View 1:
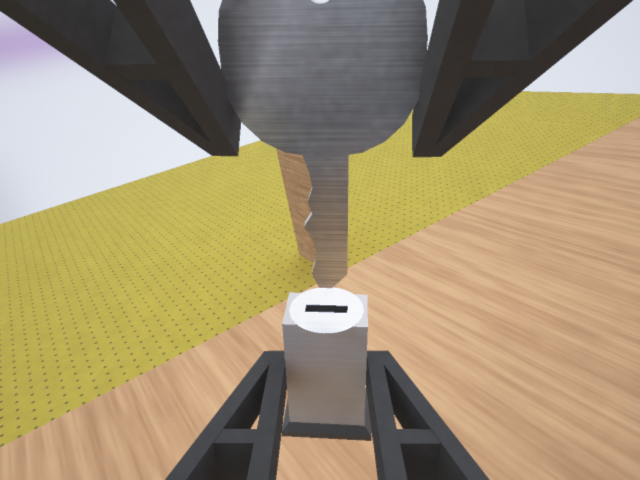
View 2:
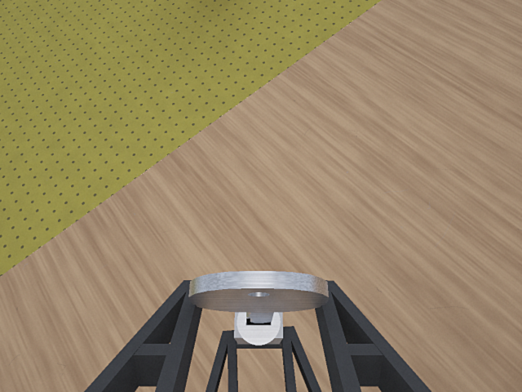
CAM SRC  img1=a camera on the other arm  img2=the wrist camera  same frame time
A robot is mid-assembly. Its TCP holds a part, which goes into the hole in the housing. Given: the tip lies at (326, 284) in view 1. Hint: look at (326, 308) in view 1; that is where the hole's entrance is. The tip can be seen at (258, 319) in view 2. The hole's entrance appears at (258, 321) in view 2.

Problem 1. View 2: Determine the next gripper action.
It's lined up and straight, so push it straight in.
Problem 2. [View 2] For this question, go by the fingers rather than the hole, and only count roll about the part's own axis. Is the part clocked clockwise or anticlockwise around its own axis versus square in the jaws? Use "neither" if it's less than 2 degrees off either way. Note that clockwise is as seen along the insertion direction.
neither
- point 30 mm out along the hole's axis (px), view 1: (323, 150)
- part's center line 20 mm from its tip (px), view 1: (324, 179)
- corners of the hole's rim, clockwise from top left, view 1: (305, 304), (347, 305), (347, 313), (304, 312)
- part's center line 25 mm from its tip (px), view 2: (258, 305)
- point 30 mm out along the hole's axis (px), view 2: (258, 305)
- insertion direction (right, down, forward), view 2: [-0.01, 0.43, 0.90]
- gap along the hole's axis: 5.3 mm
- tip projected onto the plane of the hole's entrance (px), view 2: (258, 321)
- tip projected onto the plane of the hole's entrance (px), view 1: (326, 308)
